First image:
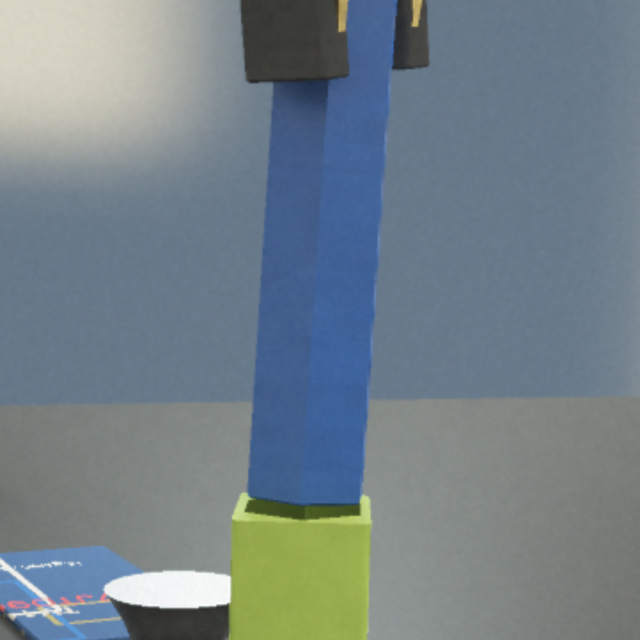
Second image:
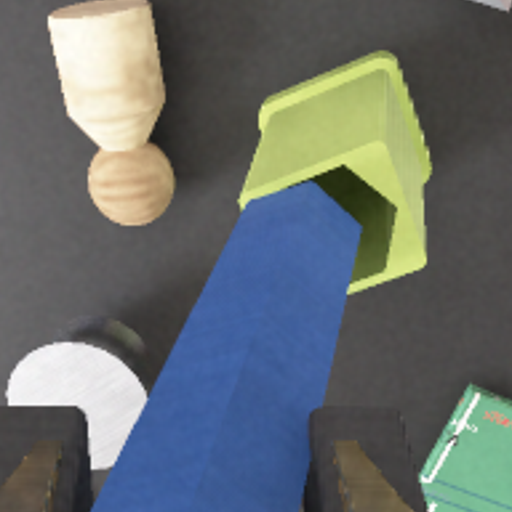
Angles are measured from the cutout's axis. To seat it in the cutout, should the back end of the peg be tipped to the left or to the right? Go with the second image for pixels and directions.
right
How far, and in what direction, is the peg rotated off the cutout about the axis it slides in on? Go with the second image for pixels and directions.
3 degrees clockwise
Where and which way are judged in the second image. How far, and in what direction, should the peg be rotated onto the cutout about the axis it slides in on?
3 degrees counterclockwise
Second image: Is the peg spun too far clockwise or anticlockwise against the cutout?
clockwise
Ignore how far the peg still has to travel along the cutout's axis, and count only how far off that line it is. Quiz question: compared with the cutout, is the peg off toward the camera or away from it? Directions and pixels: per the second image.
Away from it
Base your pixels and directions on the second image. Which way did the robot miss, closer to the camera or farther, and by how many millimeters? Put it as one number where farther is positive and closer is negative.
+3.1 mm
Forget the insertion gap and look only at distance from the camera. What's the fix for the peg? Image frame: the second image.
Move it toward the camera.
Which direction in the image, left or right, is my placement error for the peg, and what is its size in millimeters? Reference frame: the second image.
Left, 5.4 mm
